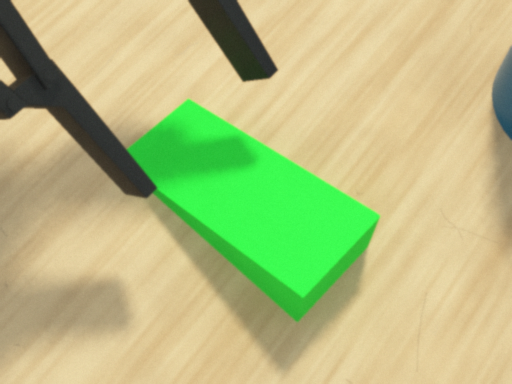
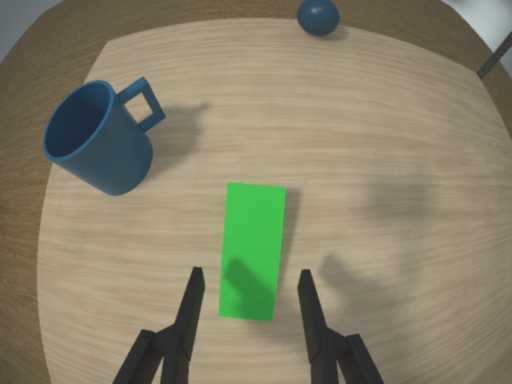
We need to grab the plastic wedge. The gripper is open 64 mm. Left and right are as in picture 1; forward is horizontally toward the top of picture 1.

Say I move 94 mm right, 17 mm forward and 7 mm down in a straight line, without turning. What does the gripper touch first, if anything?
Nothing
